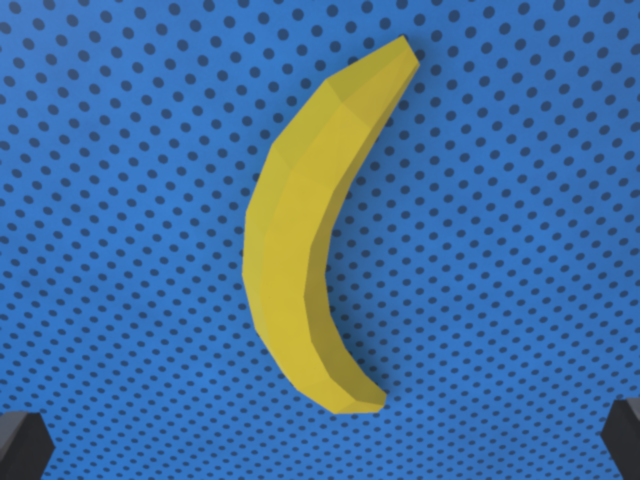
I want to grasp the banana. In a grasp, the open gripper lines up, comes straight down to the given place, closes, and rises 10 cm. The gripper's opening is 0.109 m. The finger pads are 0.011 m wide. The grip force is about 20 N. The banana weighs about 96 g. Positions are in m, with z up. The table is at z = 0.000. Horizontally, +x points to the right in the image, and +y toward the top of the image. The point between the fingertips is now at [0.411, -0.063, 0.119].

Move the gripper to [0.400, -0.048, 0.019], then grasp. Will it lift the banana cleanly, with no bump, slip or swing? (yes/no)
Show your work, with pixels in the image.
Open fingertips: [125, 154] and [448, 147]
Their height above the table: 0.019 m
Way in: clear.
The fingers overlap it by 0.009 m from their tips.
They meet a corner or a slope.
That's too steep for friction to hold.
Answer: no

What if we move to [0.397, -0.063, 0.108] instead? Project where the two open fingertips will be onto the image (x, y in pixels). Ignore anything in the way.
[1, 388] and [514, 376]
